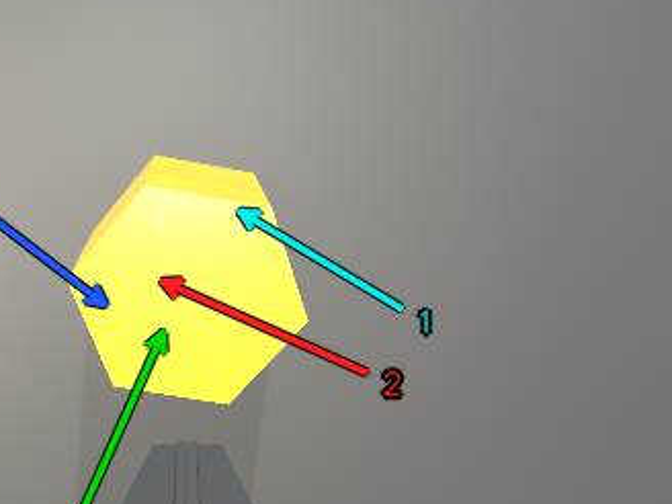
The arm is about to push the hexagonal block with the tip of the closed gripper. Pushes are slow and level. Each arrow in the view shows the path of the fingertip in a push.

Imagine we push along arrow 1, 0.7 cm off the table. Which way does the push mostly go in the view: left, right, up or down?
left

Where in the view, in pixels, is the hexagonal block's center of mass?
[189, 271]

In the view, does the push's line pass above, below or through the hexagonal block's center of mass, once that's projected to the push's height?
Above it

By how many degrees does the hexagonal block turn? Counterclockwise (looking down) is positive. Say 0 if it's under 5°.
31
